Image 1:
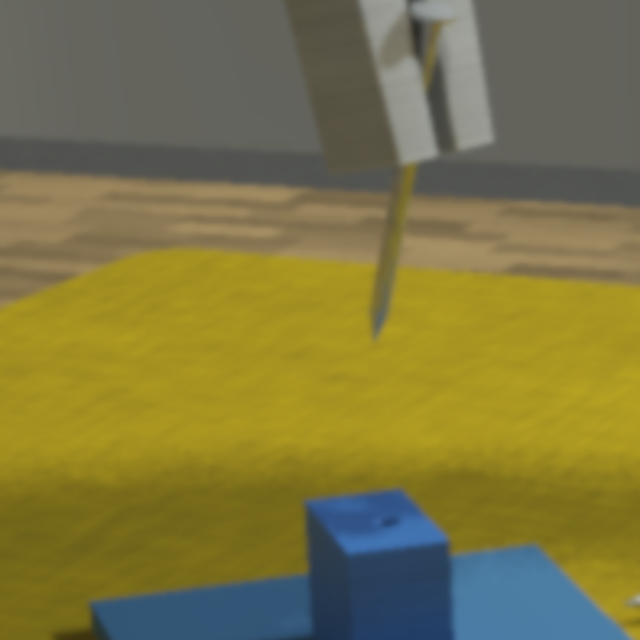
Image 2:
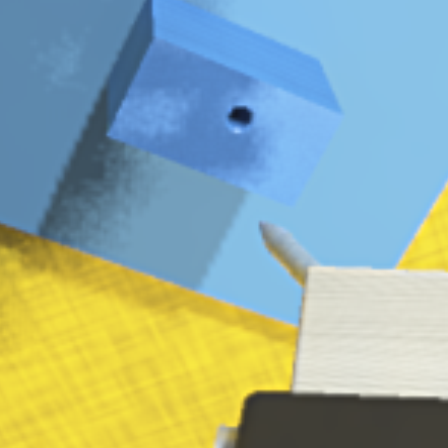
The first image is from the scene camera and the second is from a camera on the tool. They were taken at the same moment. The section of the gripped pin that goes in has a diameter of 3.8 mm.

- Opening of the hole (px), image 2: [240, 119]
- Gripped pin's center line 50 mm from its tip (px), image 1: [419, 91]
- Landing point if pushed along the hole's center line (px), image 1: [383, 521]
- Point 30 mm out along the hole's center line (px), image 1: [379, 367]
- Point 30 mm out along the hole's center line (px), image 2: [260, 202]
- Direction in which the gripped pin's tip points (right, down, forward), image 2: [-0.49, -0.44, 0.75]
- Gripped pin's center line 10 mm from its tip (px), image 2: [290, 253]
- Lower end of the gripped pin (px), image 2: [260, 222]
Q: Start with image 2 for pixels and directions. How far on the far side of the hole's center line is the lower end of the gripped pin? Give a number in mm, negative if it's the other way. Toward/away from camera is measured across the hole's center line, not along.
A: +0.4
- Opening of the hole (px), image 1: [387, 521]
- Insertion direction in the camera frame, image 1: [0.06, 0.95, 0.29]
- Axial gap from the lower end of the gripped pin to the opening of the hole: 35.1 mm
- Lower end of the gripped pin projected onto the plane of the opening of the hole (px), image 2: [236, 121]
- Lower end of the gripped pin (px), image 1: [374, 340]
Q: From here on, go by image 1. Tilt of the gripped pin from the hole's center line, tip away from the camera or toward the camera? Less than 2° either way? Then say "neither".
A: Away
